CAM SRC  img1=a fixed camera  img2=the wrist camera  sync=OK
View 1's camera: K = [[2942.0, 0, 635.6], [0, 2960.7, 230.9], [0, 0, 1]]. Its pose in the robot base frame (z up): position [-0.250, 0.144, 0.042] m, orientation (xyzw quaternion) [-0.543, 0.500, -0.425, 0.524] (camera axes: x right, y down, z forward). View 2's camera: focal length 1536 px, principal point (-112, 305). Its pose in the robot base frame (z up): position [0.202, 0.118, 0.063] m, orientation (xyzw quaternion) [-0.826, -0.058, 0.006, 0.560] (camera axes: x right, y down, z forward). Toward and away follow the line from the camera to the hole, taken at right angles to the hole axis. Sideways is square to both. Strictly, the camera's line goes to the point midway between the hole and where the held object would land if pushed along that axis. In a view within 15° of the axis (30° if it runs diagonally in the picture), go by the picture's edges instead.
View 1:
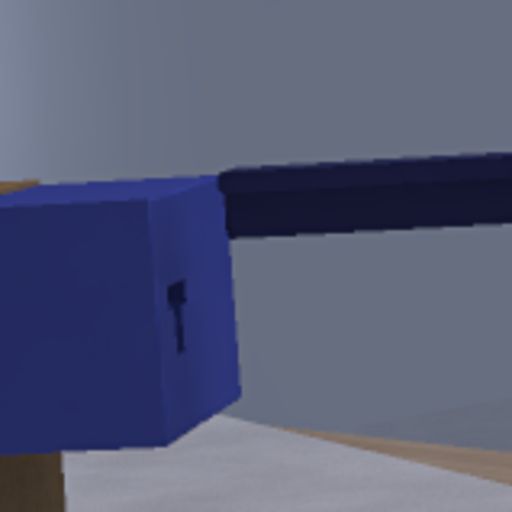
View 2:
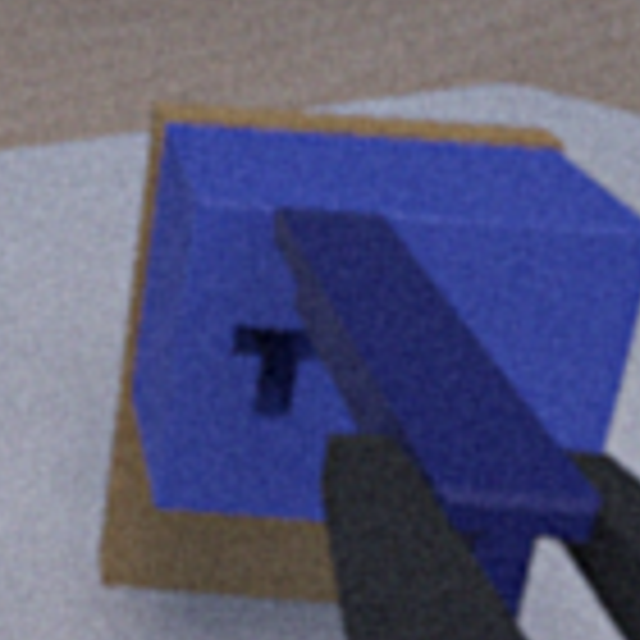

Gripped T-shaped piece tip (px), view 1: (226, 204)
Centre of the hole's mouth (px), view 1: (178, 317)
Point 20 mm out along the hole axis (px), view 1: (292, 311)
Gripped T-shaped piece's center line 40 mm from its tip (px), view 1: (457, 191)
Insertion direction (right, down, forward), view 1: [-0.99, 0.05, 0.10]
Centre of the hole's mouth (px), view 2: (277, 373)
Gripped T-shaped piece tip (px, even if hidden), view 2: (319, 256)
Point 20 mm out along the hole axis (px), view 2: (309, 447)
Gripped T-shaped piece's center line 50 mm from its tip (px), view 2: (441, 461)
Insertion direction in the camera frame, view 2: [0.06, -0.37, 0.93]
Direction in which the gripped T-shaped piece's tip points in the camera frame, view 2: [0.06, -0.37, 0.93]
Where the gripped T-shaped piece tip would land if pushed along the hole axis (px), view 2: (302, 228)
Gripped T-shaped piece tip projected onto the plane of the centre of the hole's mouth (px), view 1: (170, 207)
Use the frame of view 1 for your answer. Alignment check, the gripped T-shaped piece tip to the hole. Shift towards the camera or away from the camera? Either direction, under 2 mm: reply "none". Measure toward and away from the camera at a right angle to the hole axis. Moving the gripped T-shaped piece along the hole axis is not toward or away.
none
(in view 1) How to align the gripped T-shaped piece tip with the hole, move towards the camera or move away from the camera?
Away
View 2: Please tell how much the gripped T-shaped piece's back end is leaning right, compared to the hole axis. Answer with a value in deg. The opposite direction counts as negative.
0
